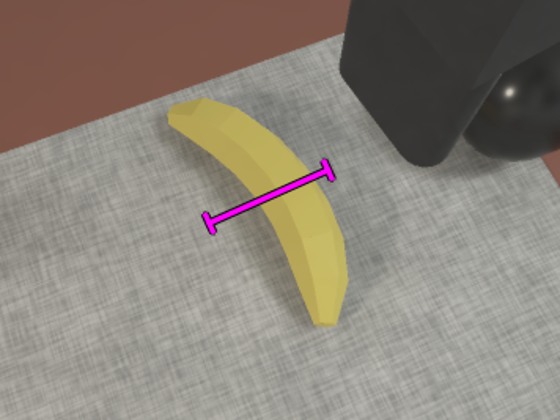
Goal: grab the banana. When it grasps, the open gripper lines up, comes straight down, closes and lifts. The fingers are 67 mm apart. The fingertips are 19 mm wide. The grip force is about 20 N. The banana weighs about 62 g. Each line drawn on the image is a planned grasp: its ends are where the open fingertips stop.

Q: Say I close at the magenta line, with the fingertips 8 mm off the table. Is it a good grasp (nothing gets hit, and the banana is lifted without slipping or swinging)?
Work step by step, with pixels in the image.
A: Open fingertips: (209, 223) and (328, 170)
Way in: clear.
The fingers overlap it by 18 mm from their tips.
Width at the pads: 31 mm
Once gripped, the pads press on it about 5° from head-on.
Weight: about 62 g
Center of mass: (272, 188), 5 mm horizontally from the middle of where it's gripped
The pads can hold that.
Answer: Yes.
